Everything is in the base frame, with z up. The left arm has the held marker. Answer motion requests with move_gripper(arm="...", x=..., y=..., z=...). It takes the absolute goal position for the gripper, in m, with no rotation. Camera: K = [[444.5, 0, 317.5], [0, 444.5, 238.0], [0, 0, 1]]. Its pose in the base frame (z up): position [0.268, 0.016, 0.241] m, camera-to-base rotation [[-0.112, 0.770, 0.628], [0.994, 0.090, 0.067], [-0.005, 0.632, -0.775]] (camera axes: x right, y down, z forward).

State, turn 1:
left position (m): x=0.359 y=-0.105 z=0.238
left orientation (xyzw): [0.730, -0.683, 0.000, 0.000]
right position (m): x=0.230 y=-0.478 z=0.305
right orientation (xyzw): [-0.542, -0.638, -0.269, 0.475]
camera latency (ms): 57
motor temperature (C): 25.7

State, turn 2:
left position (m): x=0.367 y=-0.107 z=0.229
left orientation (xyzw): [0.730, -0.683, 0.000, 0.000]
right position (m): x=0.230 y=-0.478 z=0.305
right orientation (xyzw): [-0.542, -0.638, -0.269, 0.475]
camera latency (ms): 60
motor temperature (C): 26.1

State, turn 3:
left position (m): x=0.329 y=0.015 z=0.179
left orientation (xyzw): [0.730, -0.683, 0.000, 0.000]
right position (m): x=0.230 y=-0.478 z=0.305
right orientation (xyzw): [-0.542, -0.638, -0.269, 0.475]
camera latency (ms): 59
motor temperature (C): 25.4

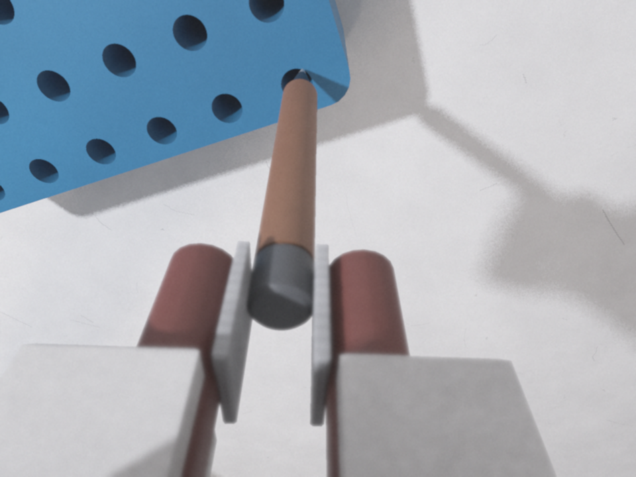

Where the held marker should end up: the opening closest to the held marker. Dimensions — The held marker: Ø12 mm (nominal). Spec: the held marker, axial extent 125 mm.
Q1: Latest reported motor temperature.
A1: 25.4 C

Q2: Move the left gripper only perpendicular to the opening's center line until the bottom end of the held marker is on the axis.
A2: move_gripper(arm="left", x=0.336, y=0.013, z=0.179)
